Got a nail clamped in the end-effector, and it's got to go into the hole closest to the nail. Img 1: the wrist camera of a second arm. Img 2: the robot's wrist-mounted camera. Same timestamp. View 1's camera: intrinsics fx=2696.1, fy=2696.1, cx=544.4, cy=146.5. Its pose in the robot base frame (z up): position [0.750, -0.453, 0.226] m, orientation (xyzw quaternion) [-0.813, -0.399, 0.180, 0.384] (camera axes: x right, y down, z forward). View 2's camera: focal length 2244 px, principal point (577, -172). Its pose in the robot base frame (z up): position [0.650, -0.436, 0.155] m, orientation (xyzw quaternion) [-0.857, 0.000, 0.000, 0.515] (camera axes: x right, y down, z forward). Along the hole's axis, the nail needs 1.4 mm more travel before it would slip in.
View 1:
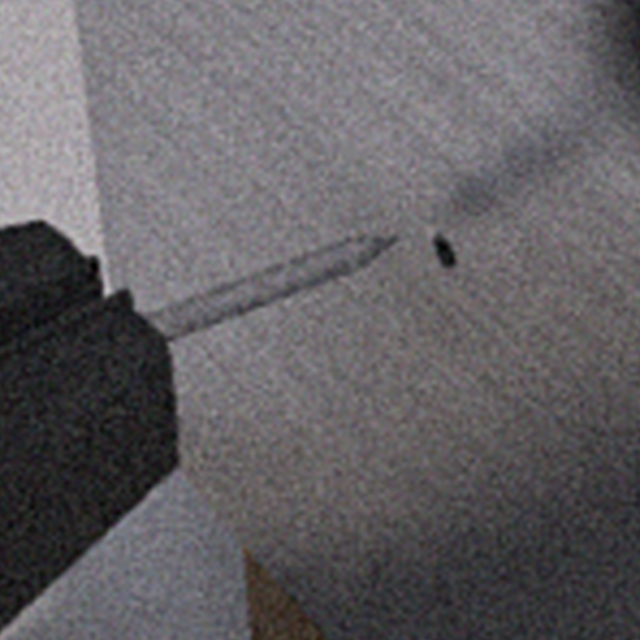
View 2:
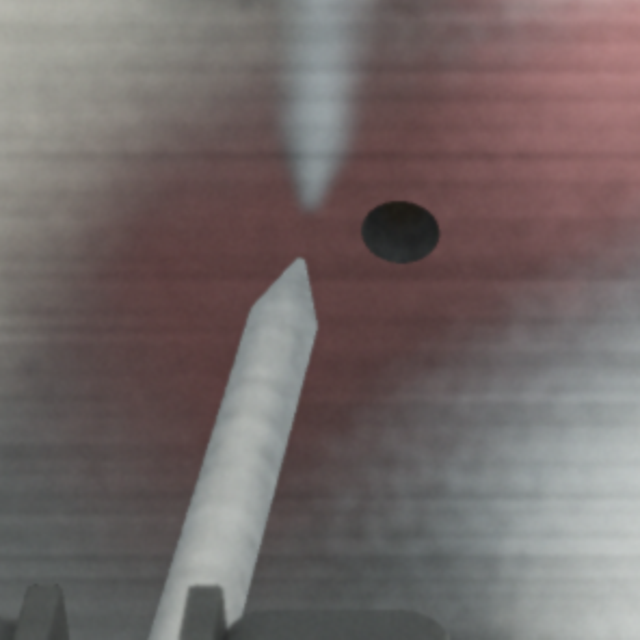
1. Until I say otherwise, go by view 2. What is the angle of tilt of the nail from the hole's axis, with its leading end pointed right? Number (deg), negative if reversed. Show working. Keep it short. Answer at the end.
Leading end at (299, 262)
10 mm back along its center line: (241, 465)
If it were straight, that would be at (262, 485)
The difference has a component of 22.6 px left
At about 34.95 px/mm, that's 22.6 / 34.95 = 0.6 mm
Its rear end leans asin(0.6 / 10) = 3° that way, so its leading end points right
So: 3
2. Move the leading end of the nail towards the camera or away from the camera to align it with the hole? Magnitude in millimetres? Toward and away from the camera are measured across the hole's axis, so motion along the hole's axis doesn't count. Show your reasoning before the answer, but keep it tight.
View 2: leading end at (299, 262), hole at (400, 232)
View 1: leading end at (399, 236), hole at (445, 252)
Let g be the gap along the axis, d the offset away from view 2's camera, and s the offset to the right in view 2
s ≈ -3.1 mm
In view 2 it looks 1.3 mm out along the axis: 0.62 g + 0.78 d + 0.03 s = 1.3
In view 1 it looks 2.2 mm out along the axis: 0.9 g + 0.37 d - 0.24 s = 2.2
Solving: g = 1.3 mm, d = 0.7 mm
So: 0.7 mm towards
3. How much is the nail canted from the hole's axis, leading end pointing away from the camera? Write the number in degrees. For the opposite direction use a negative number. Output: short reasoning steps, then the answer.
Leading end at (299, 262)
10 mm back along its center line: (241, 465)
If it were straight, that would be at (262, 485)
The difference has a component of 15.7 px towards the camera
At about 25.83 px/mm, that's 15.7 / 25.83 = 0.6 mm
Its rear end leans asin(0.6 / 10) = 3° that way, so its leading end points away from the camera
So: 3
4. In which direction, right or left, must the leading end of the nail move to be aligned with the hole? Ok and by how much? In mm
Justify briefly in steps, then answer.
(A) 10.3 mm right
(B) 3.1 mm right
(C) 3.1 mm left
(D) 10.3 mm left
Leading end at (299, 262), hole at (400, 232)
Gap along the axis ≈ 1.4 mm
Pushed straight in, it lands at (304, 235)
Its miss has a component of 94.6 px left
Scale that way ≈ 30.12 px/mm
Offset = 94.6 / 30.12 = 3.1 mm
So: B
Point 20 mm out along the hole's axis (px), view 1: (184, 384)
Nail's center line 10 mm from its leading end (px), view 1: (267, 286)
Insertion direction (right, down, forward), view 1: [0.79, -0.39, 0.48]
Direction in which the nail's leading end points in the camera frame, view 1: [0.82, -0.30, 0.49]
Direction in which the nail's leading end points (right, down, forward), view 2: [0.05, -0.41, 0.91]
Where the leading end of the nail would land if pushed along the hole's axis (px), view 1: (416, 228)
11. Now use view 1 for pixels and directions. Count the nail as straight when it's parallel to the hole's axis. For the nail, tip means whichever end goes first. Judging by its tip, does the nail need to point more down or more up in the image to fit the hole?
up
